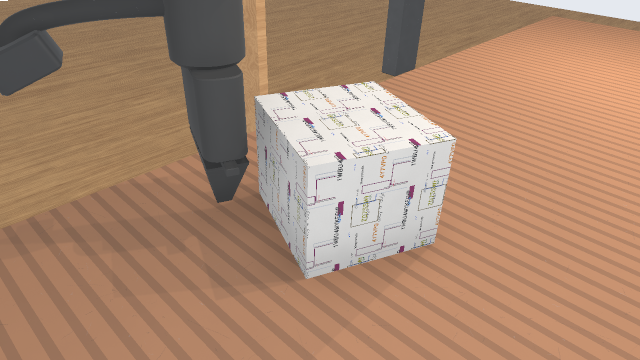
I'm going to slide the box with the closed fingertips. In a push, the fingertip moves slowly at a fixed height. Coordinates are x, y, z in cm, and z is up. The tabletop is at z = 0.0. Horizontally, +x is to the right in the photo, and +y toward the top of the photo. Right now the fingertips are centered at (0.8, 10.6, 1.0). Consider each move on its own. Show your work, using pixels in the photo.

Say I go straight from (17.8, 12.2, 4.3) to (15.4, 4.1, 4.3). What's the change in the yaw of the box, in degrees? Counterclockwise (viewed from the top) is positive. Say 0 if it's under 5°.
Center of mass: (343, 169)
Path: (423, 159) to (411, 216)
Looking along the push, its line passes 5.9 cm left of the center of mass.
Pushing on the left turns it clockwise.
Answer: -25

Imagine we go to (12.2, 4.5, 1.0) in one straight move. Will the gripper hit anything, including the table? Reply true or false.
Path of the gripper's tip: (223, 197) to (361, 248)
Height above the table: 1.0 cm to 1.0 cm
After 3.0 cm, the body of the gripper hits the box at (280, 159).
Answer: true

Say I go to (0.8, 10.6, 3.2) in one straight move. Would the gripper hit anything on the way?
Path of the gripper's tip: (223, 197) to (220, 176)
Height above the table: 1.0 cm to 3.2 cm
Nothing is in the way.
Answer: No

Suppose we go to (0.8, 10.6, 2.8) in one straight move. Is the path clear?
Path of the gripper's tip: (223, 197) to (221, 179)
Height above the table: 1.0 cm to 2.8 cm
Nothing is in the way.
Answer: Yes.
